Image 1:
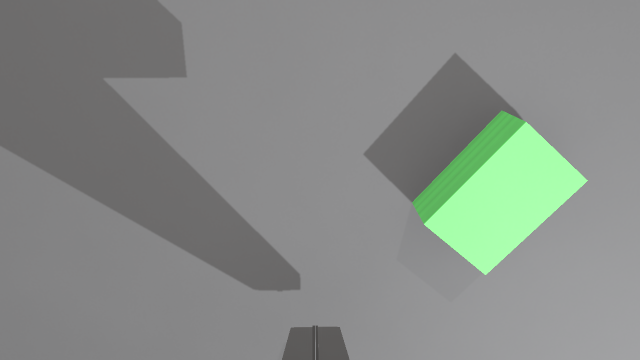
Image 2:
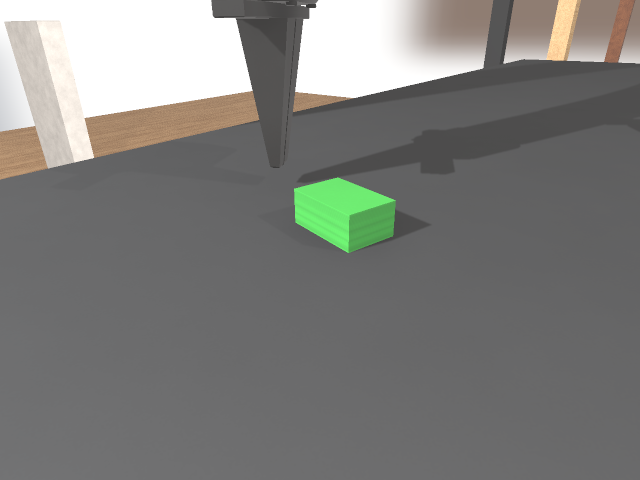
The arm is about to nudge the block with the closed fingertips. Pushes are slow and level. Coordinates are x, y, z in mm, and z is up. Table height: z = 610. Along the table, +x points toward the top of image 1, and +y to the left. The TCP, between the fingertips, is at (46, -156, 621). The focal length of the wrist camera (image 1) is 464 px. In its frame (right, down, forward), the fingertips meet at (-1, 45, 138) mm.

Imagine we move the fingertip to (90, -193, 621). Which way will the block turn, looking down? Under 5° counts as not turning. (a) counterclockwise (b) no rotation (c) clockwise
c
